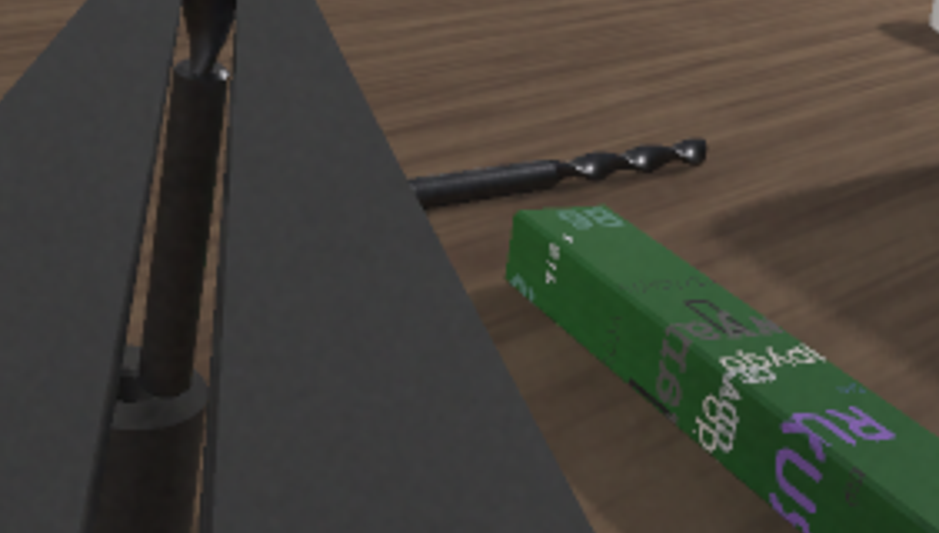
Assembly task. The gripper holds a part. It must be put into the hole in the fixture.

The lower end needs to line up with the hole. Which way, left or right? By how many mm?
Left, 3.4 mm
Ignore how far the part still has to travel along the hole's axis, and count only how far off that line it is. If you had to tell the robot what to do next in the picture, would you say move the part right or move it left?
I'd say move it left.
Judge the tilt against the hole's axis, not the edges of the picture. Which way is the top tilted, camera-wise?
Toward the camera.
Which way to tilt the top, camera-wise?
Away from the camera.
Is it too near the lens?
Yes
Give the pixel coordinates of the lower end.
(163, 385)
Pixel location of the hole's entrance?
(126, 385)
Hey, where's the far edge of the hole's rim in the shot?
(128, 371)
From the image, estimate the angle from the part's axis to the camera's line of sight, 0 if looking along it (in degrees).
59°
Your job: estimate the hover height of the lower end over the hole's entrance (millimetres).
1.1 mm
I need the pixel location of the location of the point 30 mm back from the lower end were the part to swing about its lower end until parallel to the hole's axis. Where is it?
(201, 62)
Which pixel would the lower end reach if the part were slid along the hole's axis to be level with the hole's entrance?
(162, 397)
